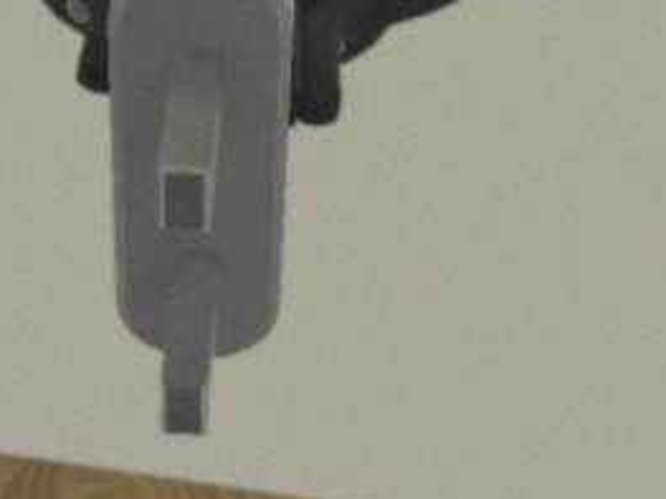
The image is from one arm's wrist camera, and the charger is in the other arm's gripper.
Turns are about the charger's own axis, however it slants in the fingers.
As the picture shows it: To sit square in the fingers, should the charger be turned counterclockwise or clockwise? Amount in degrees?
Clockwise, 7.4°
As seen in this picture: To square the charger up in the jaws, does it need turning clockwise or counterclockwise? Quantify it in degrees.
Clockwise, 7.4°
